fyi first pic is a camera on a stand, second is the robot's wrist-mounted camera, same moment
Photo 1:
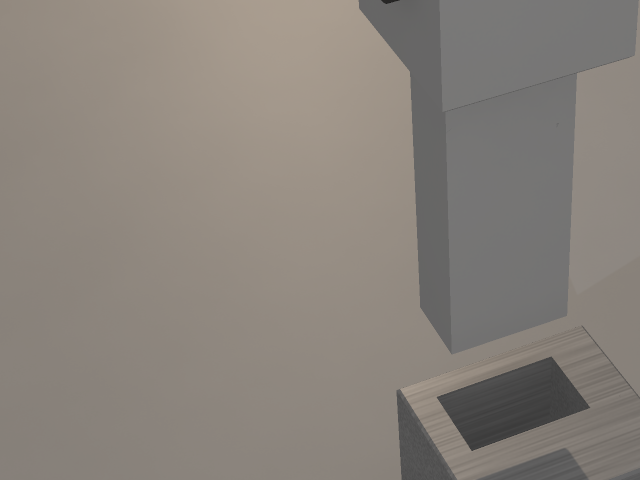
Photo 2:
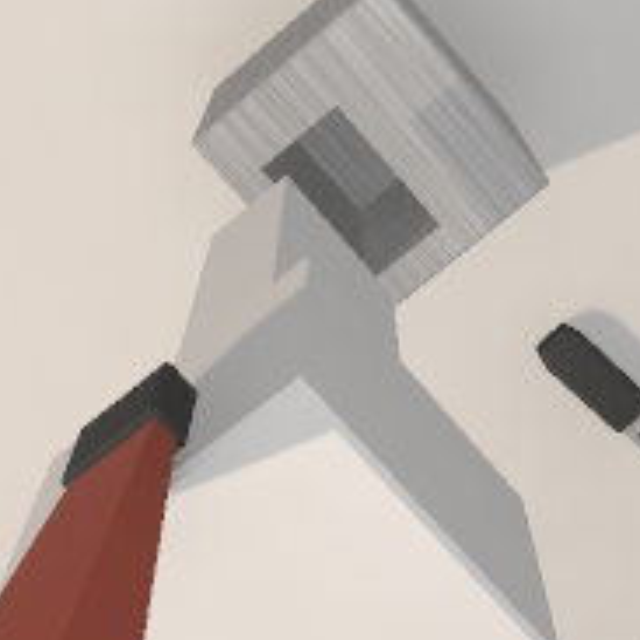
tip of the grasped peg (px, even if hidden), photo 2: (303, 264)
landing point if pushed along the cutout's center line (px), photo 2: (305, 232)
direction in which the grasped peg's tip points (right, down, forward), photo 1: [0.07, 0.76, 0.65]
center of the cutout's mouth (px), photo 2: (351, 197)
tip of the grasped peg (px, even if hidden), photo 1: (493, 314)
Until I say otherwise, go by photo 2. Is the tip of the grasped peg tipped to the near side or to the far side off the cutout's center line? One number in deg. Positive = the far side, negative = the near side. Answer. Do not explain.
0
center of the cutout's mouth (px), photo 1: (512, 402)
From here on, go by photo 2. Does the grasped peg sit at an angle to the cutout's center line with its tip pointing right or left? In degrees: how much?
0 degrees
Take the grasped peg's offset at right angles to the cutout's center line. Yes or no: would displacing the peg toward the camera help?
Yes
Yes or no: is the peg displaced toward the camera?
No
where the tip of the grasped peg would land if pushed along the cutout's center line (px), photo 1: (493, 370)
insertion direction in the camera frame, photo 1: [0.07, 0.76, 0.65]
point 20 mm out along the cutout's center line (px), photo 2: (352, 223)
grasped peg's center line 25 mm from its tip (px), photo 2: (300, 306)
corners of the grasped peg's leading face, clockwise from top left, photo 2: (219, 235), (286, 180), (385, 294), (319, 345)
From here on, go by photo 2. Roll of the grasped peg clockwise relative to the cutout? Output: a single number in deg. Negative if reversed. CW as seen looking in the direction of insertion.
1
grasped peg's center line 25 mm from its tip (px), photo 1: (492, 249)
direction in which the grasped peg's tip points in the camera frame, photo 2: [0.05, -0.34, 0.94]
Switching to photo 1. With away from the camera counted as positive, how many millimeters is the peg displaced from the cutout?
13 mm
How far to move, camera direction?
13 mm toward the camera.
